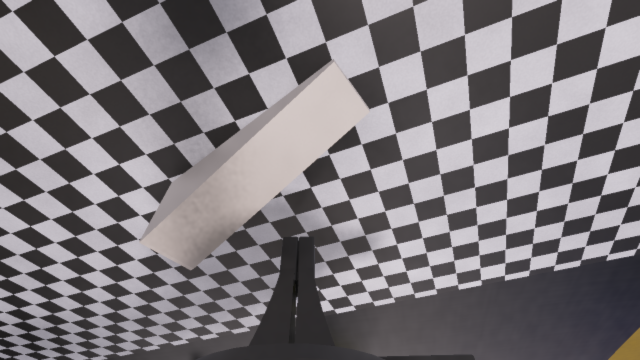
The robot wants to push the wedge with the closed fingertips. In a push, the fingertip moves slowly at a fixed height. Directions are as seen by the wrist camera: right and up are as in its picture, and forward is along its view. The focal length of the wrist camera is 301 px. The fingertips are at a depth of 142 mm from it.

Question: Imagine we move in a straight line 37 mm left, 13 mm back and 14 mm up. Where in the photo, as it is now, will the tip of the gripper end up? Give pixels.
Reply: [210, 219]

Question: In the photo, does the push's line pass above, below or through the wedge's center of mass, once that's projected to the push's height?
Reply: Below it

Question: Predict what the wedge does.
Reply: It slides, and turns clockwise by about 20° (seen from above).

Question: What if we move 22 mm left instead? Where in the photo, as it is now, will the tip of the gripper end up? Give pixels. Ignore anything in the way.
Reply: [252, 245]

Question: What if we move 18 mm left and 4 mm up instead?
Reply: [260, 237]

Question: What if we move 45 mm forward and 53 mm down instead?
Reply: [304, 315]

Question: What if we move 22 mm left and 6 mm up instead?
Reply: [252, 232]

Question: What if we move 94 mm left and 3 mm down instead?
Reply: [101, 251]
